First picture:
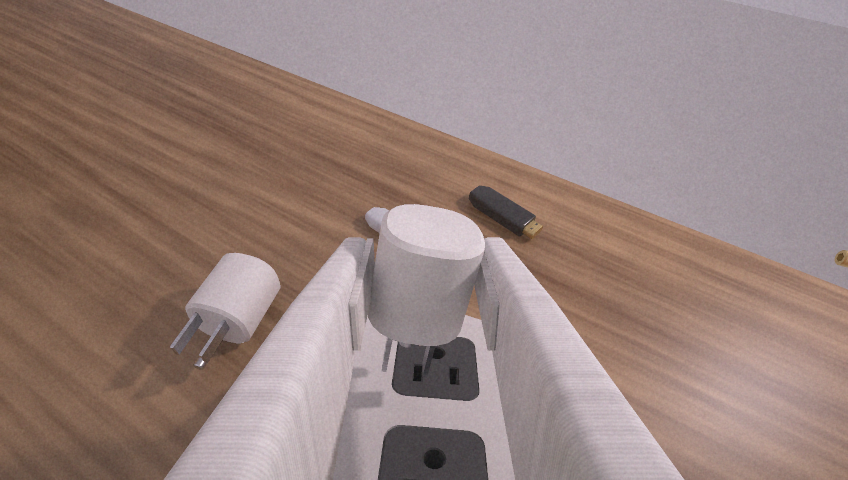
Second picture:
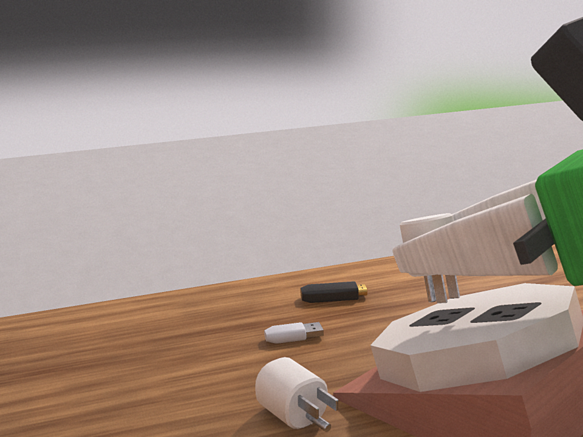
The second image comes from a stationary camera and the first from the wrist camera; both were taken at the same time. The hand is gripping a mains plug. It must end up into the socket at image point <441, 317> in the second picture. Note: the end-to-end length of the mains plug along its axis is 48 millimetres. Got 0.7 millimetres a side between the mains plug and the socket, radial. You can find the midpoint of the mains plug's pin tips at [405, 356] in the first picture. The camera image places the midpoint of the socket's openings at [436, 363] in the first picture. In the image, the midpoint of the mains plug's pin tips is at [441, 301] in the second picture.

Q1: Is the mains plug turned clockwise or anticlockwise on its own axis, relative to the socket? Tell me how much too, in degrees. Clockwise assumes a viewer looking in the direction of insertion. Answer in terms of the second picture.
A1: Anticlockwise, 2.3°
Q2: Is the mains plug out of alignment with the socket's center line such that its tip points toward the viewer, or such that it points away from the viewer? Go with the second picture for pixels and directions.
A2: Toward
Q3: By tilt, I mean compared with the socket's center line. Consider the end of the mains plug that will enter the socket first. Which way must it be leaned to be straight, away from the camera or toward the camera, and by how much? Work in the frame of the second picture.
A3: Away from the camera, 3.9°
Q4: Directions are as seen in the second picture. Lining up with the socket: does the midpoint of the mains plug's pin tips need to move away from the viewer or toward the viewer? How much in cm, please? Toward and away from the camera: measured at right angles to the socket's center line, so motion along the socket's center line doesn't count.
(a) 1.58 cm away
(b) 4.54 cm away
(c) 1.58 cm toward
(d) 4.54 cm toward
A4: a
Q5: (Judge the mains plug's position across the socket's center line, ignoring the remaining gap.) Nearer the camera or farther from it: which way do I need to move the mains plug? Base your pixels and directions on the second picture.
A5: Farther from it.
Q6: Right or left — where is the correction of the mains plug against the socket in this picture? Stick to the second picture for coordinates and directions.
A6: Left
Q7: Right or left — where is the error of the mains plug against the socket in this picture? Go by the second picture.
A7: Right
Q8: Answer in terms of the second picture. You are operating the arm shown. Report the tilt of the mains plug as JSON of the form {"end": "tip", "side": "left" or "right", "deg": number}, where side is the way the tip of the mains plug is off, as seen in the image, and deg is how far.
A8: {"end": "tip", "side": "left", "deg": 5.5}
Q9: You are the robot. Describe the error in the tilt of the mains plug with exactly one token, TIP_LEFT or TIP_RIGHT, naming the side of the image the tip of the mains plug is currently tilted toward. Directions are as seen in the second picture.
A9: TIP_LEFT
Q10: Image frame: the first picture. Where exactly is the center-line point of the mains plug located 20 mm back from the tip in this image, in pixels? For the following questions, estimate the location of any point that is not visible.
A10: [416, 307]
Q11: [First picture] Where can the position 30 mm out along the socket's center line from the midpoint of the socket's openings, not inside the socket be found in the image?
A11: [443, 294]
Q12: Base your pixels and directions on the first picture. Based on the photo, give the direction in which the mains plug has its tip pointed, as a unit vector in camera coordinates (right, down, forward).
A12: [-0.18, 0.86, 0.47]
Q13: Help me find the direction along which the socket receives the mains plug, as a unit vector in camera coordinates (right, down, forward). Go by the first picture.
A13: [-0.07, 0.89, 0.45]
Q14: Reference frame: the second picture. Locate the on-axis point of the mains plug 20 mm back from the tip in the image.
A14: [434, 266]
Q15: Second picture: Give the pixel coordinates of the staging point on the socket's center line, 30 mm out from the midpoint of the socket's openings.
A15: [427, 268]
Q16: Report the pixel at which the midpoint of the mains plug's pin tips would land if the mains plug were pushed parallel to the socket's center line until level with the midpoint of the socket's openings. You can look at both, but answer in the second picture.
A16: [447, 322]
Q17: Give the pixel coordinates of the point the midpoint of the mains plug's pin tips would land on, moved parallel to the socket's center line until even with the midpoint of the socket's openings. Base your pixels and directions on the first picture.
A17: [403, 385]
